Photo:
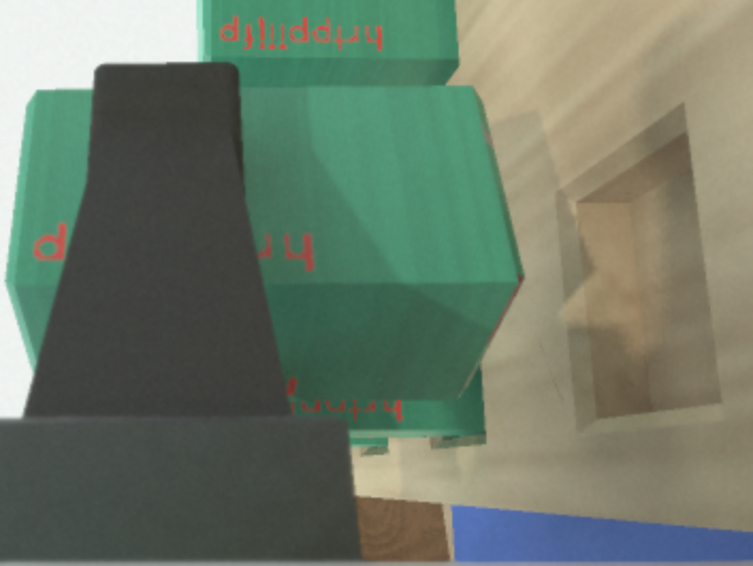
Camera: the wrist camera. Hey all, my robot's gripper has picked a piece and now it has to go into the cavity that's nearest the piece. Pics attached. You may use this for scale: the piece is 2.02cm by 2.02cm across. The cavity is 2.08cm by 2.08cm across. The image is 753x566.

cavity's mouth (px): (624, 286)
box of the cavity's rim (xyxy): [561, 125, 710, 419]
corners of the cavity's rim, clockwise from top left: (561, 202), (676, 125), (710, 402), (582, 419)
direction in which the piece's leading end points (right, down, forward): [1.00, -0.01, -0.01]
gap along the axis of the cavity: 10.8 mm
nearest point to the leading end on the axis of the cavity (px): (496, 286)
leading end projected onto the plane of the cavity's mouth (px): (595, 248)
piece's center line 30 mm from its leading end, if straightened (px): (140, 246)

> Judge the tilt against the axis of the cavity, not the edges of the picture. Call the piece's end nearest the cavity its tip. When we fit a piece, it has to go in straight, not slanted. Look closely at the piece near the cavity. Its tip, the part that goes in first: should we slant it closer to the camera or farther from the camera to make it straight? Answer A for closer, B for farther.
B

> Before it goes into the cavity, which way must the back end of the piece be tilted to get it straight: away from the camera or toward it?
The back end must be tilted 2° toward the camera.

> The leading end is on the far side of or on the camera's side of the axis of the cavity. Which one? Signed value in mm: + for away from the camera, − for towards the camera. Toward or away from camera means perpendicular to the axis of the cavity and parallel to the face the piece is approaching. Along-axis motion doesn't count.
5.4

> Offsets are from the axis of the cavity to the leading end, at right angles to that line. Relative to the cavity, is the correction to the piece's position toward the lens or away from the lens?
Toward the lens

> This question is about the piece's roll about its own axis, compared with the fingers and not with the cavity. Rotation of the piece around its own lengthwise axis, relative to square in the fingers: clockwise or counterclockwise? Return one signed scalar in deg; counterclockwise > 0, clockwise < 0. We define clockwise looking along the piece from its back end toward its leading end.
0

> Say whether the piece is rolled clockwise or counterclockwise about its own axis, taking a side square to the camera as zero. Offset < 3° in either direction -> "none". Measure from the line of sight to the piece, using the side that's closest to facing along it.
counterclockwise

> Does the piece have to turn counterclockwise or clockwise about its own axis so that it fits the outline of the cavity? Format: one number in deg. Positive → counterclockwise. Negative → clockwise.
-21

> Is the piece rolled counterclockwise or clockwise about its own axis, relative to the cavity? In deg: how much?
counterclockwise, 21°
